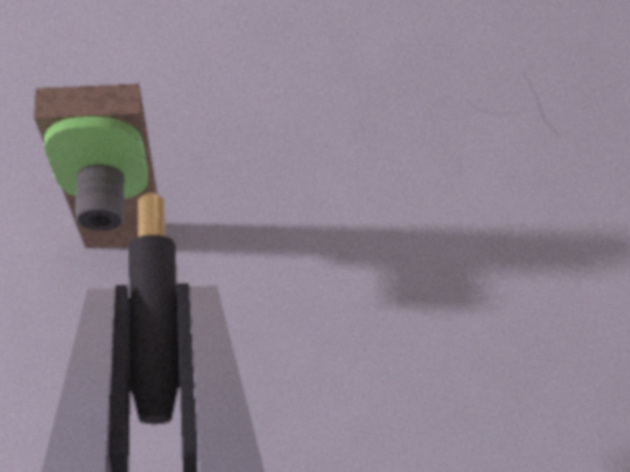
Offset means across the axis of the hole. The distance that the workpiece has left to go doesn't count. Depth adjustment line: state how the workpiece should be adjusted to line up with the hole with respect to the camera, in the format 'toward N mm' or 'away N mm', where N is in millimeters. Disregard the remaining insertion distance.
away 27 mm
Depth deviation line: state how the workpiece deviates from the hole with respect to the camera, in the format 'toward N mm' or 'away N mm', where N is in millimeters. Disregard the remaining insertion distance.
toward 27 mm
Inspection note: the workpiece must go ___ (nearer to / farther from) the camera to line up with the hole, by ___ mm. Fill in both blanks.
Farther from, 27 mm
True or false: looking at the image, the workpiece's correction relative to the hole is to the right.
False
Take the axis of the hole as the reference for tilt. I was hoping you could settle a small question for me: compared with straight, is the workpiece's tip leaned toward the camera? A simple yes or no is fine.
No
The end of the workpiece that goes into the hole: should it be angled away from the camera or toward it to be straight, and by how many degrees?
Toward the camera, 2°
